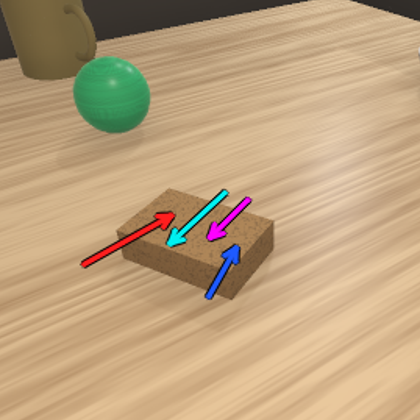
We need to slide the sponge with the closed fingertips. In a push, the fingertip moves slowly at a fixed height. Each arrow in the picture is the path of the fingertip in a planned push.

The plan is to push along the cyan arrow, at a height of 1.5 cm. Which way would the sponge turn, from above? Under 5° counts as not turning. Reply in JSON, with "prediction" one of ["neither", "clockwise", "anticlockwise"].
{"prediction": "anticlockwise"}
